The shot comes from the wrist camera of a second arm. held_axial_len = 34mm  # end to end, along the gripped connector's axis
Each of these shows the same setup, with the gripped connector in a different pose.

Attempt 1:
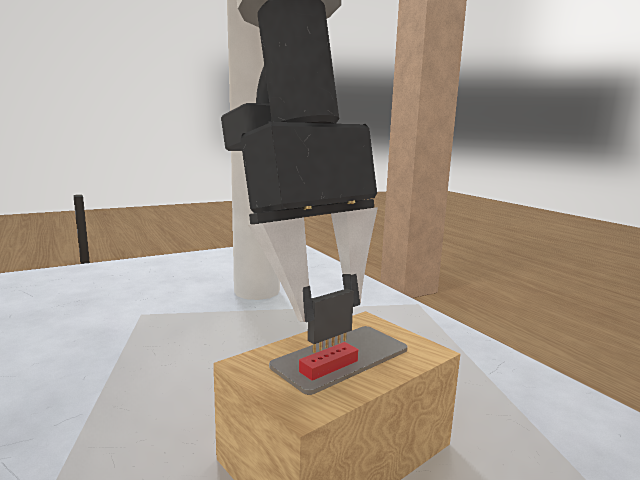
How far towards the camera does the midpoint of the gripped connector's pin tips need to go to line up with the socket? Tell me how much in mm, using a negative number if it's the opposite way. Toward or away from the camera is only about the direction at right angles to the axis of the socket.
0
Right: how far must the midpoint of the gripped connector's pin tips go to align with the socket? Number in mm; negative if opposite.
0
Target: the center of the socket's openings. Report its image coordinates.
(329, 354)

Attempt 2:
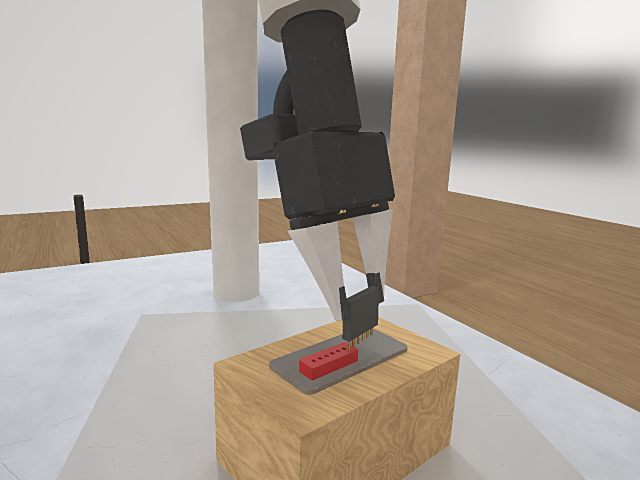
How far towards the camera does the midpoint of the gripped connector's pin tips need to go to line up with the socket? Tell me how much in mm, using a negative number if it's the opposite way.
17
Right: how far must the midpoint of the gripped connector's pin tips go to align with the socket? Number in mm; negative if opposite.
-20
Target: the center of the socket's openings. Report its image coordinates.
(329, 354)

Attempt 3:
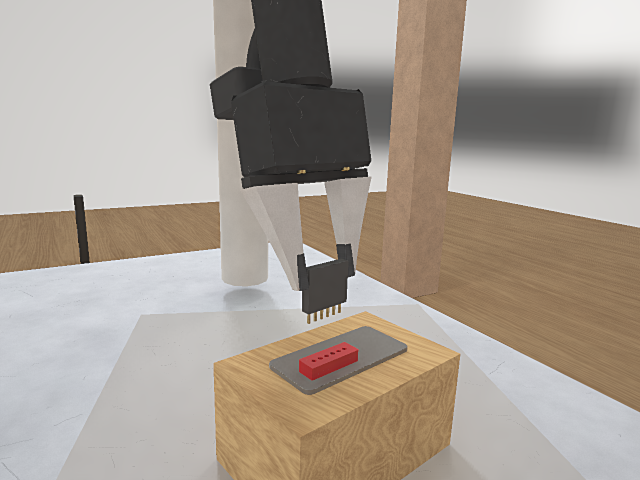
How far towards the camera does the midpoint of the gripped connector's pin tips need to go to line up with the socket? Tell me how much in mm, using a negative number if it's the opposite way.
-2
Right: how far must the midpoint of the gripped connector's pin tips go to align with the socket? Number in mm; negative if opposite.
4
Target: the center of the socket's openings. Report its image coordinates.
(329, 354)

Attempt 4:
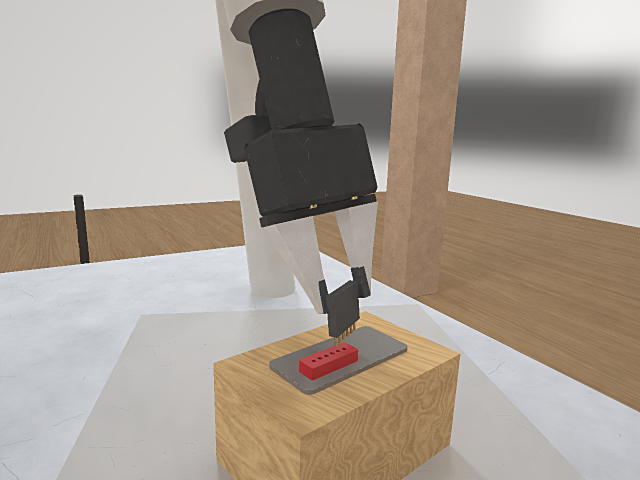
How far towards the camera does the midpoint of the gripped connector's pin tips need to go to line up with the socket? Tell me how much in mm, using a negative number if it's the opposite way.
14
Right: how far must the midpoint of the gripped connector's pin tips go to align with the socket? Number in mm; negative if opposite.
-10
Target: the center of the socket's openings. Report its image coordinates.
(329, 354)

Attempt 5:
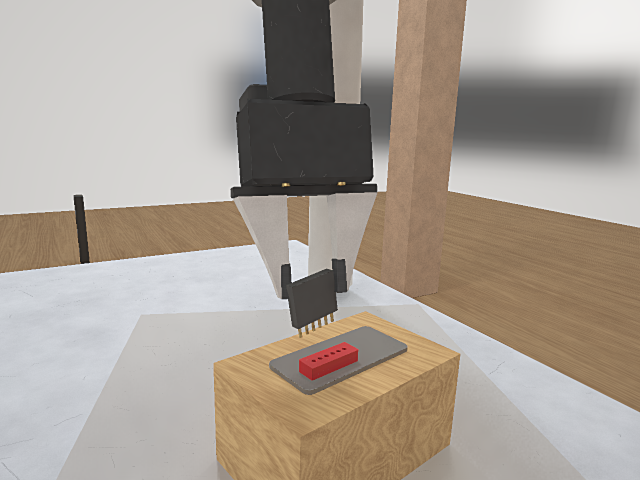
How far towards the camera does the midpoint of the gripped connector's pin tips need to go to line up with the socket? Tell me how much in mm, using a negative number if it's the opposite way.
-1
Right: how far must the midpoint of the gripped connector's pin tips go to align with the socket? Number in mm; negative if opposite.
8
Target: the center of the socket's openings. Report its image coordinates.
(329, 354)

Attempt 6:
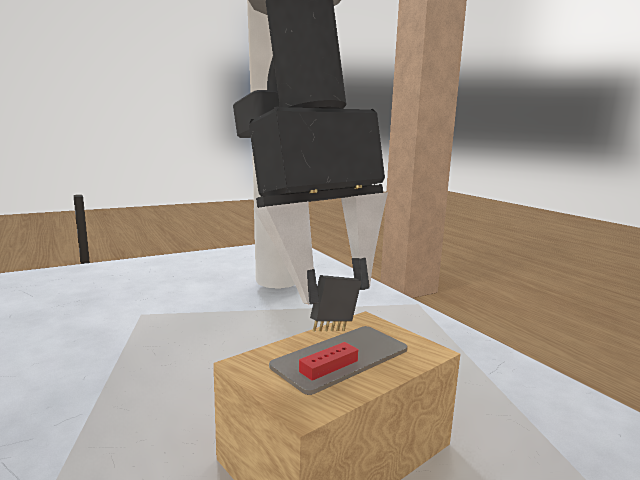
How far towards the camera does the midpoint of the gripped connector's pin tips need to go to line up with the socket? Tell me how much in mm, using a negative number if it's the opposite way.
3
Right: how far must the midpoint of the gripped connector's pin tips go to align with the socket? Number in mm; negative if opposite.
1
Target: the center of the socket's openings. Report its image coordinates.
(329, 354)

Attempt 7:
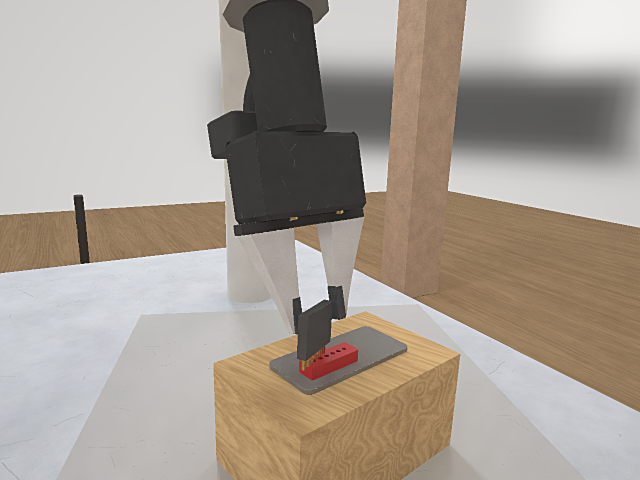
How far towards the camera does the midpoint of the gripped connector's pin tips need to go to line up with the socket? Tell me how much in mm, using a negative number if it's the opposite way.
-10
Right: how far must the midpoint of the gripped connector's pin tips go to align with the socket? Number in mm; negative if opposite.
10
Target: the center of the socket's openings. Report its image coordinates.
(329, 354)
